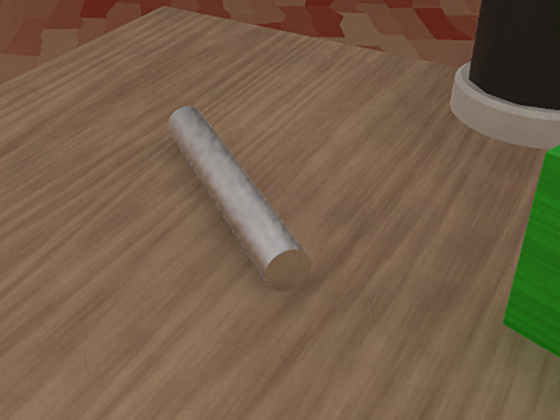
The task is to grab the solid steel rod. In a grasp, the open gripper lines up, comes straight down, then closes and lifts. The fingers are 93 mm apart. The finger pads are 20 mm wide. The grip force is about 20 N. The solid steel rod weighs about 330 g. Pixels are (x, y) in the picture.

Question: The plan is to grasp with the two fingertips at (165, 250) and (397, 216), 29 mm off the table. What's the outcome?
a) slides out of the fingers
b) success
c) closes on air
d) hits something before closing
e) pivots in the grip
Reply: c
